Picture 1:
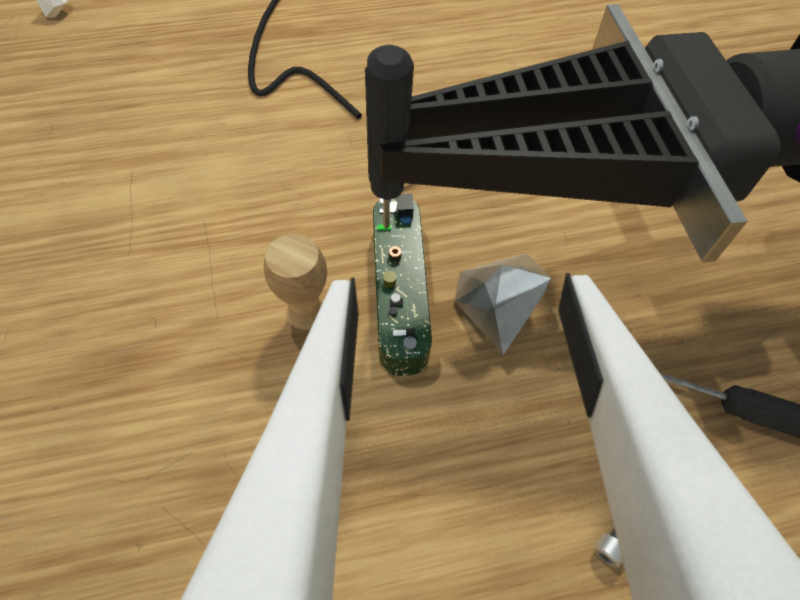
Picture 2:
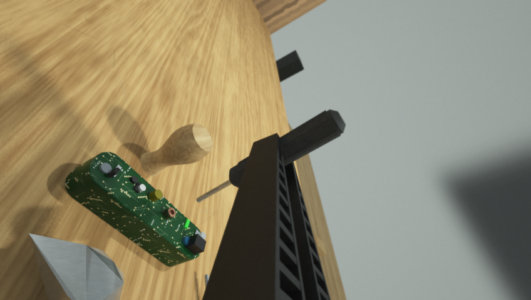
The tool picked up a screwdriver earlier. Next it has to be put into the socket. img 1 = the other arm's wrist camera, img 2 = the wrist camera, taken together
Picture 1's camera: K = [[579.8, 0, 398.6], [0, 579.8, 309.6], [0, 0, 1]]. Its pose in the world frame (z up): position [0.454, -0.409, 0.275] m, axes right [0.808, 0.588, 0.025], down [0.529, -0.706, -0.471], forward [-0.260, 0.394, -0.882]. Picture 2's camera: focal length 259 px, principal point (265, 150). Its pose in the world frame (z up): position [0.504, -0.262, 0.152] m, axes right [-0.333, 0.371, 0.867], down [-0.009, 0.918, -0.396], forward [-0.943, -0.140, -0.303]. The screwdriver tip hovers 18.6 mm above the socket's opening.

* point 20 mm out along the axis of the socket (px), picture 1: (395, 227)
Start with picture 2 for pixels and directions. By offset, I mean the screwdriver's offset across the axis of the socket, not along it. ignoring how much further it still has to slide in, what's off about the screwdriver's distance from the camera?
it's too far
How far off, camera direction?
5.0 mm too far from the camera.
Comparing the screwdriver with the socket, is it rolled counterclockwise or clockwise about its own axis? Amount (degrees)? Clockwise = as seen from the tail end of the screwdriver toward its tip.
Unclear from this view: probably between 25° clockwise and 16° counterclockwise. I'd look again from closer, or from another side.
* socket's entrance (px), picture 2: (172, 212)
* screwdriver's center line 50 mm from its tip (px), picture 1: (387, 164)
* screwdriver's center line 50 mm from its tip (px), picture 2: (256, 167)
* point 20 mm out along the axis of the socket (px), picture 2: (195, 202)
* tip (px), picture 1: (386, 225)
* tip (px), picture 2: (197, 200)
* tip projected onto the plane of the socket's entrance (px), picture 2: (176, 209)
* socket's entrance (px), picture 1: (395, 251)
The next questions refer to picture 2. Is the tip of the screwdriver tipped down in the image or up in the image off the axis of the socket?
down
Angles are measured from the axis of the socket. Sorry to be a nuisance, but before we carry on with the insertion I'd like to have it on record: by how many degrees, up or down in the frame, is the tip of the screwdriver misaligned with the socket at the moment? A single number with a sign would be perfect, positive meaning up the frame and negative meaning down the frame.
-5°
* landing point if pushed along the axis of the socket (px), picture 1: (386, 247)
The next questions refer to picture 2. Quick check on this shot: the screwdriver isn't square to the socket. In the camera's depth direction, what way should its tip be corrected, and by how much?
Toward the camera, 4°
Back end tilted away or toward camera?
toward
